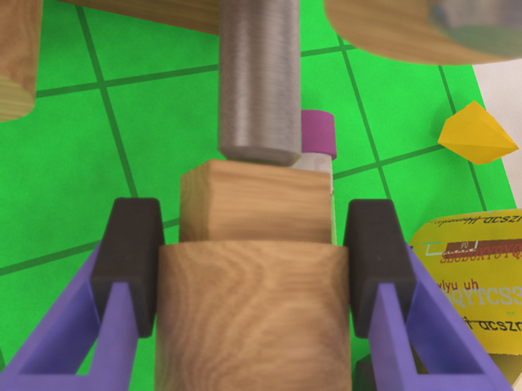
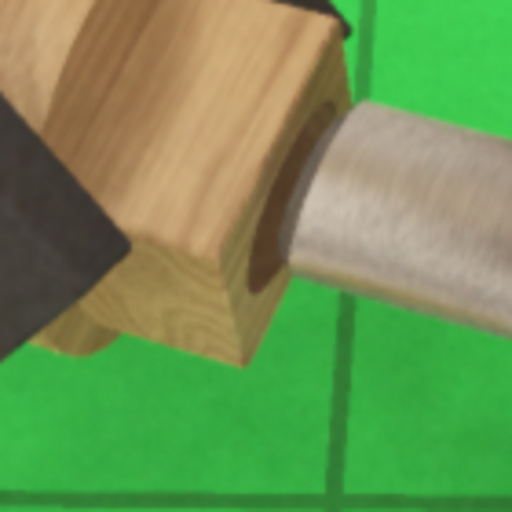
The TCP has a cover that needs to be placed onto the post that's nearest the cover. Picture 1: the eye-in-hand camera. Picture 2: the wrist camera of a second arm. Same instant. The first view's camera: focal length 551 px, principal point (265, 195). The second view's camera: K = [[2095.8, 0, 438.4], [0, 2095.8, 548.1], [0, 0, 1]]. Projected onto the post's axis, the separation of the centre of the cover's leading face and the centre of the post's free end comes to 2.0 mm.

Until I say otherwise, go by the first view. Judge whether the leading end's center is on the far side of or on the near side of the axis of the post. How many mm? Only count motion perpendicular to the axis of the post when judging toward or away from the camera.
far side, 2.5 mm

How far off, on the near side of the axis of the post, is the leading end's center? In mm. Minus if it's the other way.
-2.5

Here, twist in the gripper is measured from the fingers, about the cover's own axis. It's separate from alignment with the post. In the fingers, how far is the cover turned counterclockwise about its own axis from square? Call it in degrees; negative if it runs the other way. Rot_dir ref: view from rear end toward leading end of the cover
-26

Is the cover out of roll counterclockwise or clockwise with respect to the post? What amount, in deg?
clockwise, 2 deg
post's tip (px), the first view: (260, 162)
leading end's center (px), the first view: (254, 174)
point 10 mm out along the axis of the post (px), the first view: (259, 210)
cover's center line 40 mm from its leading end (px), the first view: (253, 370)
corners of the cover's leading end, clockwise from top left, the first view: (178, 176), (210, 157), (333, 172), (289, 187)
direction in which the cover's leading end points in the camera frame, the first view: [0.00, -0.98, 0.18]
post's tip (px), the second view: (310, 182)
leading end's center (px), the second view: (292, 196)
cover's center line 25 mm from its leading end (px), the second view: (42, 125)
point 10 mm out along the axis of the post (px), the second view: (206, 153)
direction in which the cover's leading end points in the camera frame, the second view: [0.93, 0.29, -0.21]
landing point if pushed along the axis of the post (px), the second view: (313, 202)
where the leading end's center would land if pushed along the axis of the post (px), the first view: (254, 165)
